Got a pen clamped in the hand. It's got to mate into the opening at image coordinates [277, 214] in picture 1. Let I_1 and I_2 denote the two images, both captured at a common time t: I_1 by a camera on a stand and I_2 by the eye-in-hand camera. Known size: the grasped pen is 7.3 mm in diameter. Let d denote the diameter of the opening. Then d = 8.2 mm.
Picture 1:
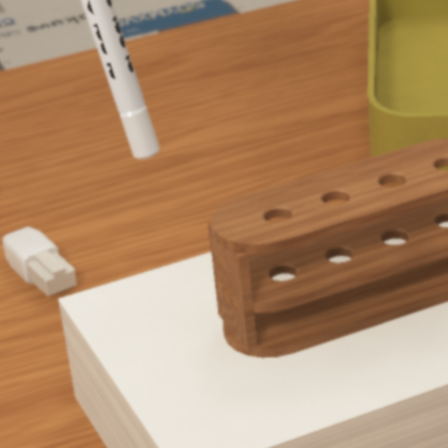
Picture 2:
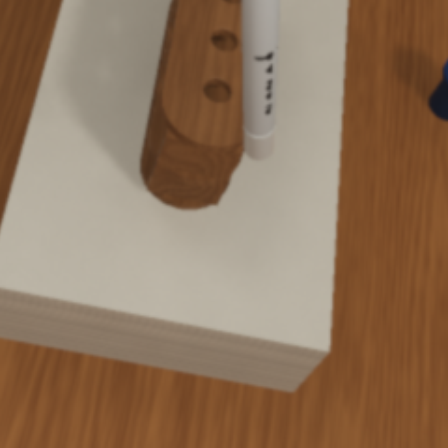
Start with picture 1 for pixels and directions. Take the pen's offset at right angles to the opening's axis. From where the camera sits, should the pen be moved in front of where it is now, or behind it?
behind
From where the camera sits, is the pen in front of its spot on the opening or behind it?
in front
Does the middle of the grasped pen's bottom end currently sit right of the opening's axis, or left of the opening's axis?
left
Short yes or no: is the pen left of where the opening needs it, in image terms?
Yes
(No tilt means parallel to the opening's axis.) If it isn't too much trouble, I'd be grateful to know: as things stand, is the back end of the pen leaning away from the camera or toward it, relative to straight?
Away
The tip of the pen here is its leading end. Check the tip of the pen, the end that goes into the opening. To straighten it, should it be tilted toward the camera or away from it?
Away from it
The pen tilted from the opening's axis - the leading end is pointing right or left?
right
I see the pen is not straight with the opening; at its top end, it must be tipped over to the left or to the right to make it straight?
It must be tipped to the right.
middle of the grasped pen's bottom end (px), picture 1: [148, 155]
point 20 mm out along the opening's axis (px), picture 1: [272, 153]
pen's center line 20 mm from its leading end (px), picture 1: [124, 85]
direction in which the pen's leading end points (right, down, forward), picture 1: [0.27, 0.89, 0.36]
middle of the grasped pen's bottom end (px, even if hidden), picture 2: [258, 148]
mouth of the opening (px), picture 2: [217, 89]
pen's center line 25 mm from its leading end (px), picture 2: [259, 98]
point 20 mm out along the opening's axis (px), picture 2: [234, 49]
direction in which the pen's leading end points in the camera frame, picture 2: [0.00, 0.50, 0.87]
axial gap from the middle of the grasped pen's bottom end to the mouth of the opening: 34 mm
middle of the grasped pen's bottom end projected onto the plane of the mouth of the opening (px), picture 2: [226, 212]
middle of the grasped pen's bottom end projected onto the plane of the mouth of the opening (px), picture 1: [162, 263]
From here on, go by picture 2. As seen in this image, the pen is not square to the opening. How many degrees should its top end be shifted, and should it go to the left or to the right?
12 degrees, to the right
